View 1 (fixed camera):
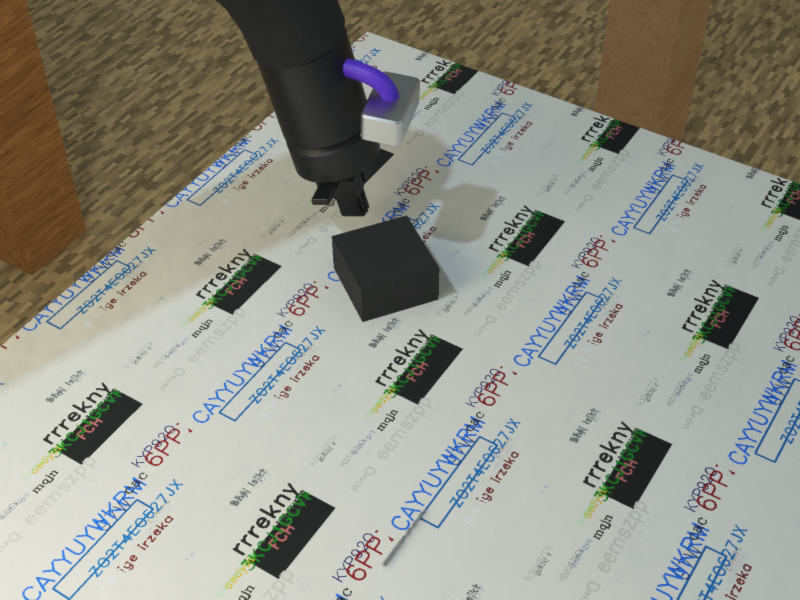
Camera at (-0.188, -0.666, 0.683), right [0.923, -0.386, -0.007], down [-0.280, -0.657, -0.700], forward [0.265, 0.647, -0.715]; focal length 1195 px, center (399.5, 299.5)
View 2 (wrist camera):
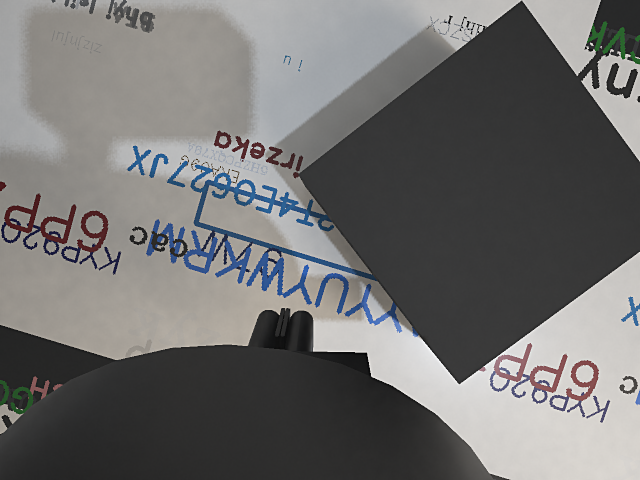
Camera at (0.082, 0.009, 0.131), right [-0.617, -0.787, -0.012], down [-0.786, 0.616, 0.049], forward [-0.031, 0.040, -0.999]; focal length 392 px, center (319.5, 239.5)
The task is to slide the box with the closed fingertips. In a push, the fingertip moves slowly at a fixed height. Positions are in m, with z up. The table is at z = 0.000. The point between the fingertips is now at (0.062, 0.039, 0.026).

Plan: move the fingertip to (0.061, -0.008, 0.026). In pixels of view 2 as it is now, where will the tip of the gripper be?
(423, 239)

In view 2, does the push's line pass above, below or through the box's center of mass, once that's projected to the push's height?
Through it

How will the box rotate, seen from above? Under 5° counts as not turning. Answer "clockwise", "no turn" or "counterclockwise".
no turn

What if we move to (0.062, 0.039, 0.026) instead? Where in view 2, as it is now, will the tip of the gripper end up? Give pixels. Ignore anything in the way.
(285, 345)
